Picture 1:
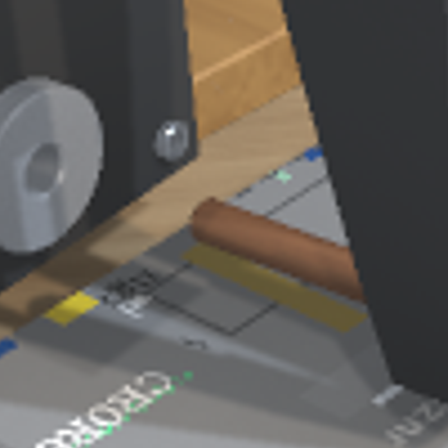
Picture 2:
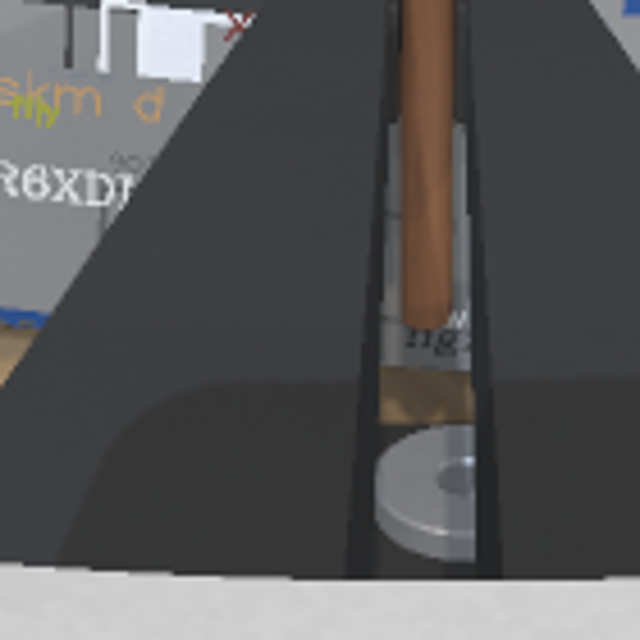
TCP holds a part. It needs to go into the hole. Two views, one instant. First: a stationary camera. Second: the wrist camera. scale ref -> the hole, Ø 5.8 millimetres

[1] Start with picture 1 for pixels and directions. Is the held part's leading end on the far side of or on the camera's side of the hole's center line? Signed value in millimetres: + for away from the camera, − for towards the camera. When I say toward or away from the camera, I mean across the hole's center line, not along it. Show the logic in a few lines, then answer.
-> Picture 1: tip at [200, 217], hole at [45, 171]
Picture 2: tip at [426, 321], hole at [465, 475]
Let g be the gap along the axis, d the offset away from picture 1's camera, and s the offset downward in picture 1
s ≈ -1.1 mm
In picture 1 it looks 17.4 mm out along the axis: 0.78 g + 0.62 d = 17.4
In picture 2 it looks -4.3 mm across the axis (right is positive): -0.76 d + 0.65 s = -4.3
Solving: g = 18.6 mm, d = 4.7 mm
Answer: 4.7
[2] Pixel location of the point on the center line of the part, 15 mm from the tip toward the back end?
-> [309, 258]
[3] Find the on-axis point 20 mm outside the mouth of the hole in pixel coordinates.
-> [184, 223]
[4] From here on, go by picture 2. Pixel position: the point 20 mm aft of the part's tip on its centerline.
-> [427, 150]
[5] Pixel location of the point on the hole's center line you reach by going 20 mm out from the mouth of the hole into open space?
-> [468, 321]
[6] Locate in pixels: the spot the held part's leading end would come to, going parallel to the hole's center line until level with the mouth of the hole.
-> [425, 463]
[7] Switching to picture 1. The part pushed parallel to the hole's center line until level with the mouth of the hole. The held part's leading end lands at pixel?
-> [73, 170]
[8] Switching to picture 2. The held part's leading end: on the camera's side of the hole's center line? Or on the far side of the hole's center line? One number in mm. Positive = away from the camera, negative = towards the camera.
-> 2.2
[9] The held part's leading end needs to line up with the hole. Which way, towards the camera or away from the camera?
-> Towards
